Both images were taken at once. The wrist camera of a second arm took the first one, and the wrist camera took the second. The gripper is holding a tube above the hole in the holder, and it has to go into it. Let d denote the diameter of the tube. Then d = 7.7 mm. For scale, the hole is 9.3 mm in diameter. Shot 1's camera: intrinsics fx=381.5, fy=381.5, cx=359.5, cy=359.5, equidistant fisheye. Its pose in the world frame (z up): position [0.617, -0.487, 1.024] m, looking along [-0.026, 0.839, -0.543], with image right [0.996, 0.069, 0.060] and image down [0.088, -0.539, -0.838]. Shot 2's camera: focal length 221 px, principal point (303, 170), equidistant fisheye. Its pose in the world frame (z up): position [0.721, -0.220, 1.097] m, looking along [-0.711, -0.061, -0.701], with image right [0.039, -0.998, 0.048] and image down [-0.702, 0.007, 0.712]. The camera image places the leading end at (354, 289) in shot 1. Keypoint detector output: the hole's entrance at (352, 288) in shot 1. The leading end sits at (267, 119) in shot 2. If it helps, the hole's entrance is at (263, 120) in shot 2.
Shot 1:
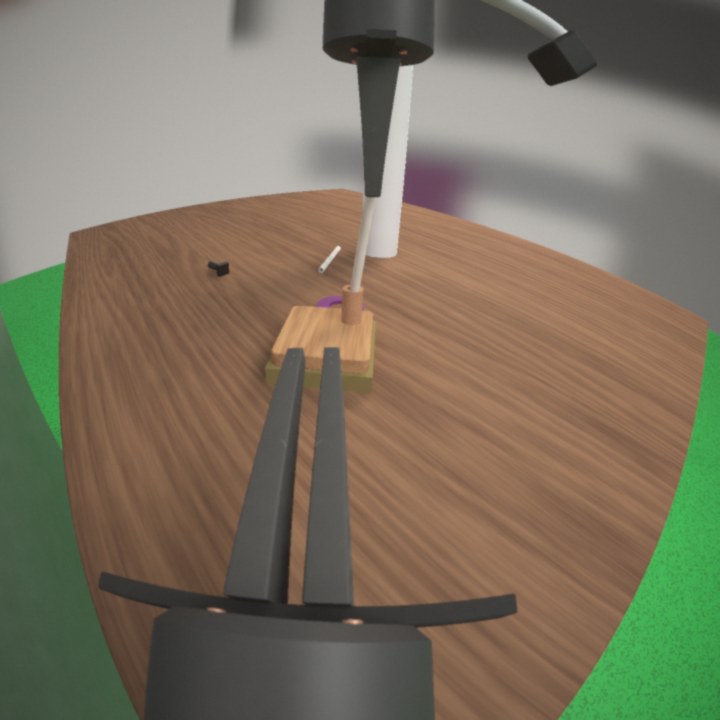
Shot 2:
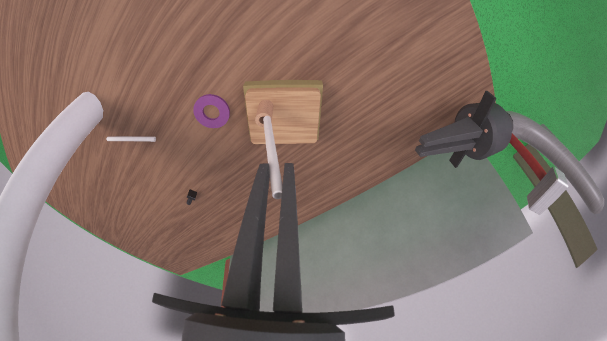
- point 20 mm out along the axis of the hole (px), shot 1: (354, 265)
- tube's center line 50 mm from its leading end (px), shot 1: (364, 234)
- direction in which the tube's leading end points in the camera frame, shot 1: [-0.15, 0.74, 0.66]
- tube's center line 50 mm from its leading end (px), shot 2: (270, 145)
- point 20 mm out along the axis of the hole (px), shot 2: (261, 131)
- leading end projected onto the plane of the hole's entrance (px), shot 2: (267, 118)
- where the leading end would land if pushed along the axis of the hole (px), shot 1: (354, 290)

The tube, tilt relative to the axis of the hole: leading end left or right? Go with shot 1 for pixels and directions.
left

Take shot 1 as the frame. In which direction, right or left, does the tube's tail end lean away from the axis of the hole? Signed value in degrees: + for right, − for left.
5

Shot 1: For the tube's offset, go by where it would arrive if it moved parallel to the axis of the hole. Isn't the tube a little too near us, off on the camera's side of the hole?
Yes

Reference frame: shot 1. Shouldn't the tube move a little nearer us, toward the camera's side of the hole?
No

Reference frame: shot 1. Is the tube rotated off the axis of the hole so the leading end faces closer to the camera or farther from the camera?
farther

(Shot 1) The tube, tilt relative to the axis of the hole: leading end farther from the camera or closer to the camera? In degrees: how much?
farther, 9 deg

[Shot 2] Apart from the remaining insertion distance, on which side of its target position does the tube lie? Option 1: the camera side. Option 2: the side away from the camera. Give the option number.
1

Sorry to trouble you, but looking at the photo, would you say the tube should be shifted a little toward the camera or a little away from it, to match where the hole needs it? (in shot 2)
away
